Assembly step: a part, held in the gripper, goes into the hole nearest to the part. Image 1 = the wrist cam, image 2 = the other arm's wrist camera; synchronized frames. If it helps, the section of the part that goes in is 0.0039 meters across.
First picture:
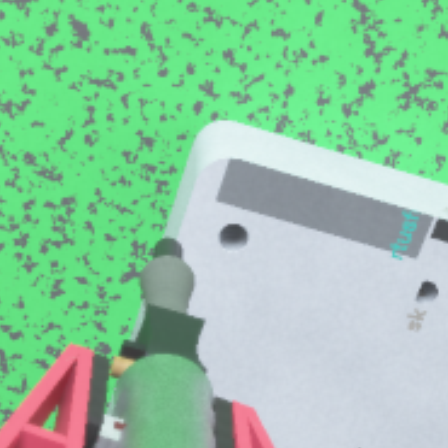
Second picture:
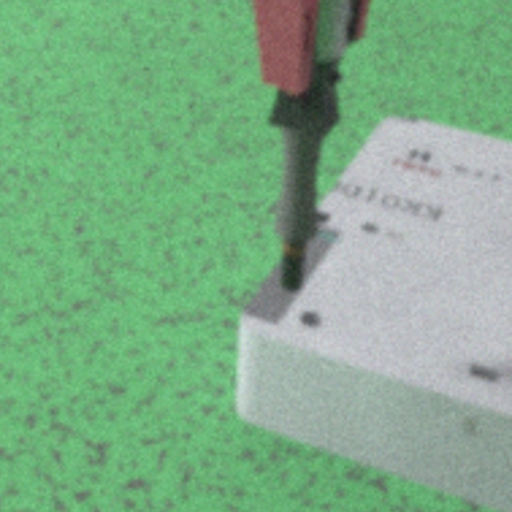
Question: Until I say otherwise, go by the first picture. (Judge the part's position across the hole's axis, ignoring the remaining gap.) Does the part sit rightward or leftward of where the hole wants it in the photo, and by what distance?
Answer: Leftward, 9.0 mm
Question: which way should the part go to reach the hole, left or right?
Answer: right
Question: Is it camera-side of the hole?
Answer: Yes.
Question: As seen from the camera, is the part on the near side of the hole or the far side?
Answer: near
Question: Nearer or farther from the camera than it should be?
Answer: nearer
